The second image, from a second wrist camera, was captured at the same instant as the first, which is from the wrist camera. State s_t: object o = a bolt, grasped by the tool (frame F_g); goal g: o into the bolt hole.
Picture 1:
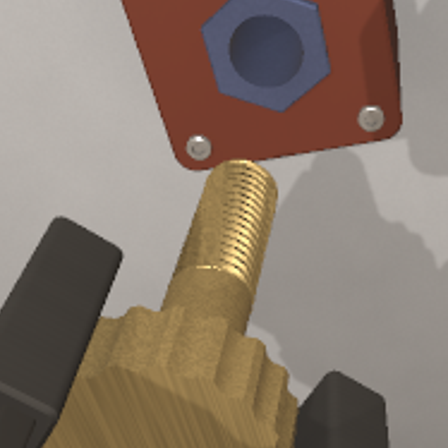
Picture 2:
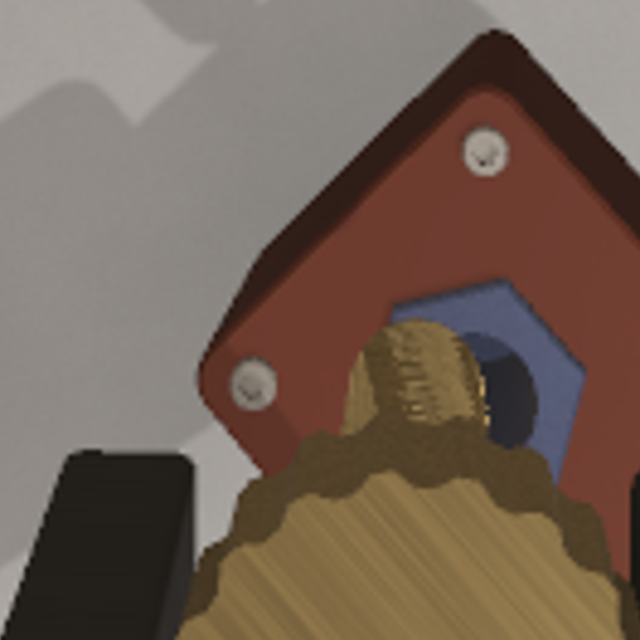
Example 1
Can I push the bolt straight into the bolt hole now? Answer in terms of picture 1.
Not yet. Tilt the bolt's tail end 3° right, pivoting on its leading end. Shift the bolt 10.6 mm closer to the camera. Then guide it straight in.
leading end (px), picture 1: x=242, y=191
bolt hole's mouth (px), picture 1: x=266, y=52
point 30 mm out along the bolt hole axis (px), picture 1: x=250, y=138
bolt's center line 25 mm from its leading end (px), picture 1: x=215, y=281
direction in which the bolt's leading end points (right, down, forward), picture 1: [0.10, -0.66, 0.75]
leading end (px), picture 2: x=416, y=388
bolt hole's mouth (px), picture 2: x=473, y=402
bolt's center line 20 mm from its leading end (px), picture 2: x=414, y=477
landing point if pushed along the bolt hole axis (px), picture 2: x=434, y=296
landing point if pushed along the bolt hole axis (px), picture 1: x=257, y=108

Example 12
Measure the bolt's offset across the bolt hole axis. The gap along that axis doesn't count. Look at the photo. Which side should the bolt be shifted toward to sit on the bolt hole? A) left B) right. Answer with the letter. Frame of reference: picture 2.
B

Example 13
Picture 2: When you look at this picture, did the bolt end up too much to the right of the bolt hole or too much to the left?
left
